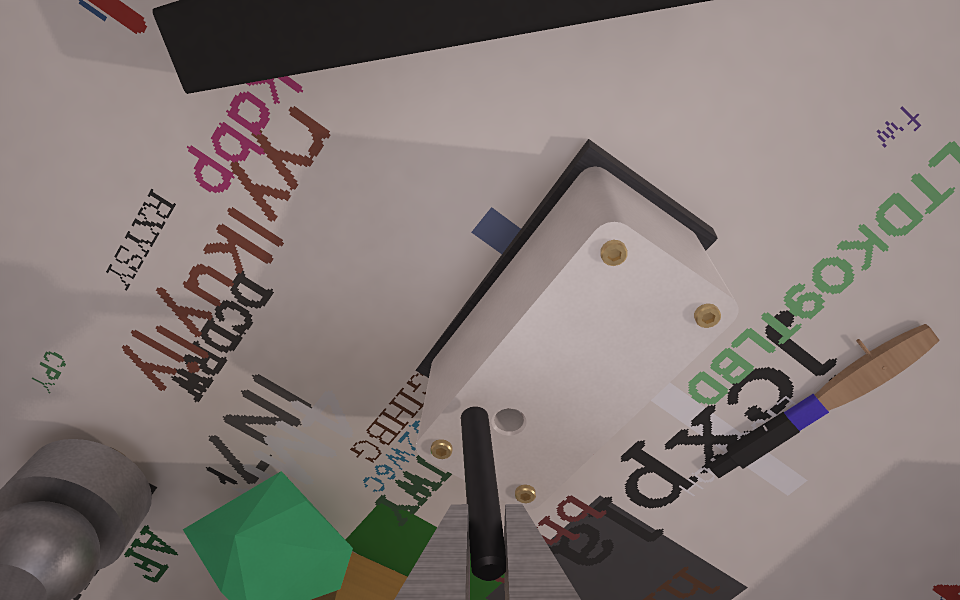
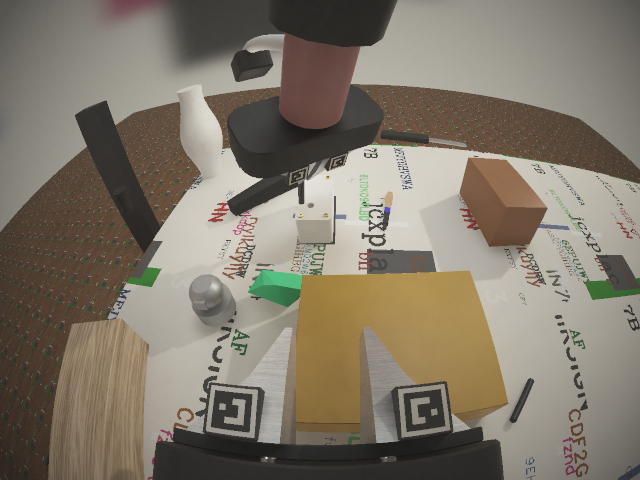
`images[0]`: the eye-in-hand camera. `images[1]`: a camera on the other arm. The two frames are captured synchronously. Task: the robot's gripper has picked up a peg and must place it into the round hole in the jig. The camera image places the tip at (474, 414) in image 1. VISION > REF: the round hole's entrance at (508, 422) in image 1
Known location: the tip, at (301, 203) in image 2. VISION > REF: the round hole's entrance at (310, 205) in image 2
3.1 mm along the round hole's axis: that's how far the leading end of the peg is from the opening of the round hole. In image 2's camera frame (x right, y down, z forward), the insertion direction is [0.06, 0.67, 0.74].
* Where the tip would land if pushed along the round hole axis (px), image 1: (475, 405)
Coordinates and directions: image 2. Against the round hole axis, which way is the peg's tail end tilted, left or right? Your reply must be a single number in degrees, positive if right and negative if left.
6.7
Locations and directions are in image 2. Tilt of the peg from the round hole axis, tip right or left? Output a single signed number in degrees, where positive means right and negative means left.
-6.7
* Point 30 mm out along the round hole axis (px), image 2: (307, 180)
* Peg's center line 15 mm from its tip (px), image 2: (301, 190)
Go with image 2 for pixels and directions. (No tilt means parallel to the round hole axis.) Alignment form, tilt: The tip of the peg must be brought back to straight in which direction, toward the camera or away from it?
The tip must be brought back 1.9° away from the camera.
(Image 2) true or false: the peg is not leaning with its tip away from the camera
true
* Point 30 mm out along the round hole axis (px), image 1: (507, 531)
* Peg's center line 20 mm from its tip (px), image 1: (481, 485)
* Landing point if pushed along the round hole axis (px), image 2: (301, 205)
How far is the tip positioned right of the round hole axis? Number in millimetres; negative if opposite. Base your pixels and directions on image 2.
-8.6
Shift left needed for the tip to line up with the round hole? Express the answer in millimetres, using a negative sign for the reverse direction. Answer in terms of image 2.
-8.6
